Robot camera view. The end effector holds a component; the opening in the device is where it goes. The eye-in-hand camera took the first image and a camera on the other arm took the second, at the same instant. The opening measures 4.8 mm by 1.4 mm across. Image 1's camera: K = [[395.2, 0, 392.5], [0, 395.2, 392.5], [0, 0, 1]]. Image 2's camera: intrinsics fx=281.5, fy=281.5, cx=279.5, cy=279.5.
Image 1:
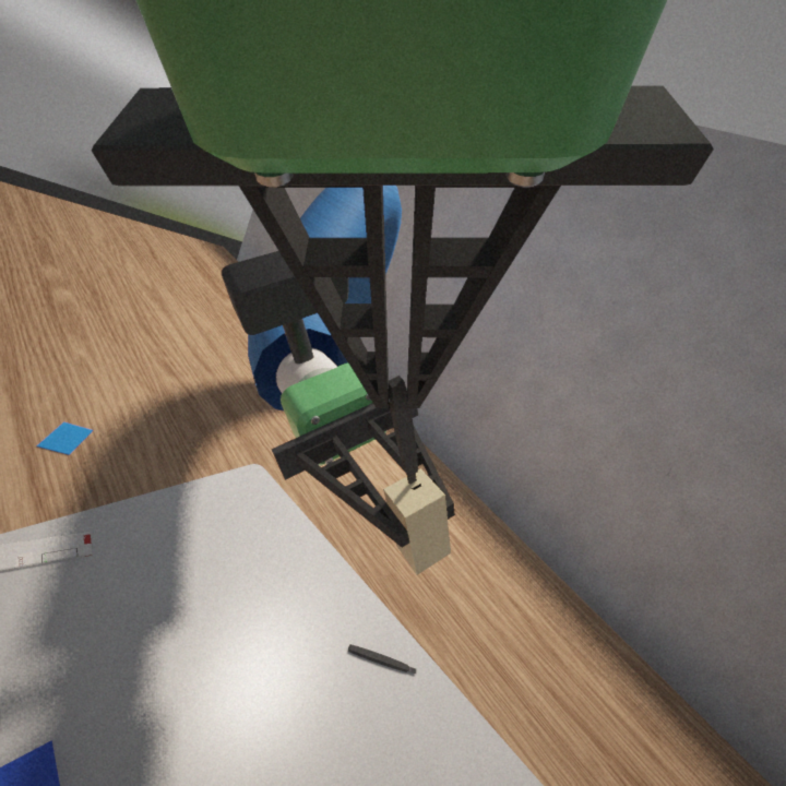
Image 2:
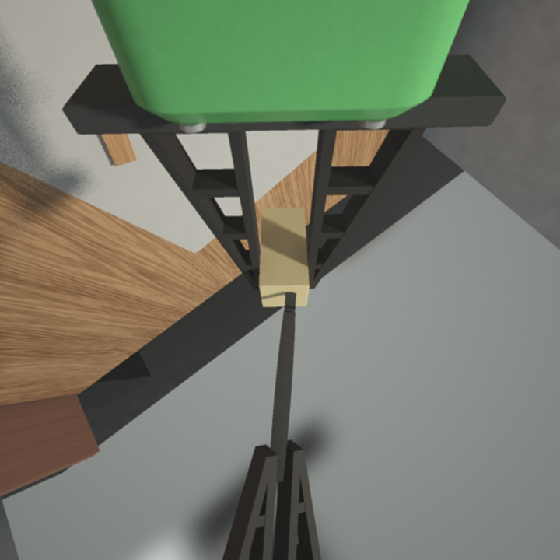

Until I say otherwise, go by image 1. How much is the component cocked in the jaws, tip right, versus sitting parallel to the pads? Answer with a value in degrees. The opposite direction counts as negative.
7

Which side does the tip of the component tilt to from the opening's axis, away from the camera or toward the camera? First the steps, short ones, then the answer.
If it were straight, the component would be seen about 42° from end-on
It's seen about 29° from end-on
Its tail end leans 42 - 29 = 13° toward the camera, so its tip points away from the camera
Answer: Away

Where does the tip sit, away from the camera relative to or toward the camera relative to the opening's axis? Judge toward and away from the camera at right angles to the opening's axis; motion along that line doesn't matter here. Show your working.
Image 1: tip at [413, 481], opening at [416, 487]
Image 2: tip at [291, 292], opening at [290, 295]
Let g be the gap along the axis, d the offset away from image 1's camera, and s the offset to the right in image 1
s ≈ -1.3 mm
In image 1 it looks 2.5 mm out along the axis: 0.66 g + 0.75 d = 2.5
In image 2 it looks -1.2 mm out along the axis: 0.89 g - 0.41 d + 0.21 s = -1.2
Solving: g = 0.4 mm, d = 3.0 mm
Answer: Away
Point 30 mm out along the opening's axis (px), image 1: [408, 434]
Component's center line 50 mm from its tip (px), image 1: [400, 410]
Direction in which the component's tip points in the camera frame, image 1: [0.12, 0.66, 0.74]
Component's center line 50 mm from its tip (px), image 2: [279, 430]
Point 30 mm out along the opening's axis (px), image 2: [292, 369]
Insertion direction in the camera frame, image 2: [0.00, -0.86, 0.51]
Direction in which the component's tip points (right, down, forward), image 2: [0.09, -0.94, 0.32]
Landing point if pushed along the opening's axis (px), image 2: [291, 291]
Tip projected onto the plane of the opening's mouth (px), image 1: [413, 482]
